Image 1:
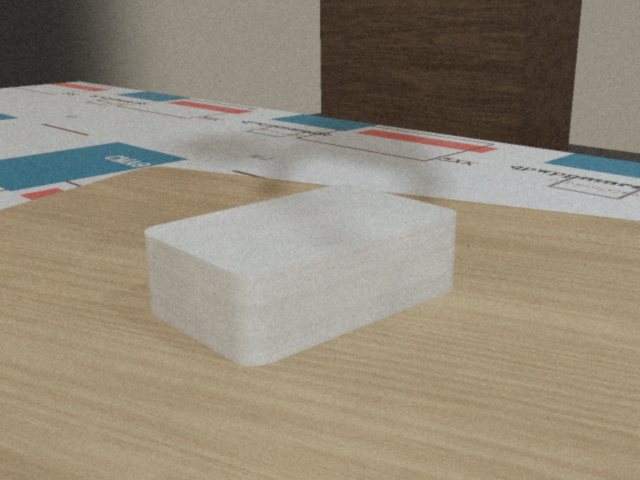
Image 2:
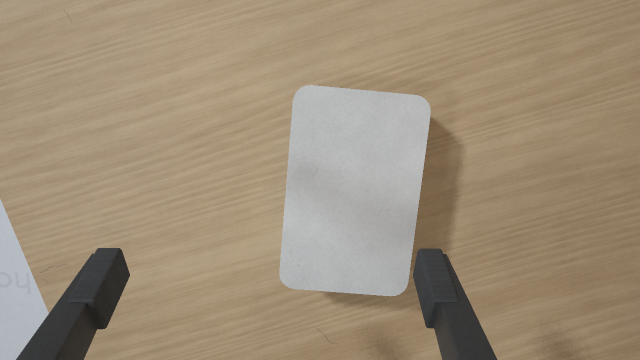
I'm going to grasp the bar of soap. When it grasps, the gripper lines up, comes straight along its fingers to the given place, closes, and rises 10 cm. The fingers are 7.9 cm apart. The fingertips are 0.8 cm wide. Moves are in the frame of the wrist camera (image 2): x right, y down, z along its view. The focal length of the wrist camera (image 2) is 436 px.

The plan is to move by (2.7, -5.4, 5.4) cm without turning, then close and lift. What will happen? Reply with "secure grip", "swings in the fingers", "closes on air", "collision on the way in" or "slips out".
closes on air

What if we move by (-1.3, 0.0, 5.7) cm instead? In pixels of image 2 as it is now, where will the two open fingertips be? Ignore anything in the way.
(158, 235) and (353, 235)

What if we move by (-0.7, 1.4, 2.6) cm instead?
(141, 290) and (378, 290)

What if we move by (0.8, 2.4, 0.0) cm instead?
(156, 350) and (444, 349)
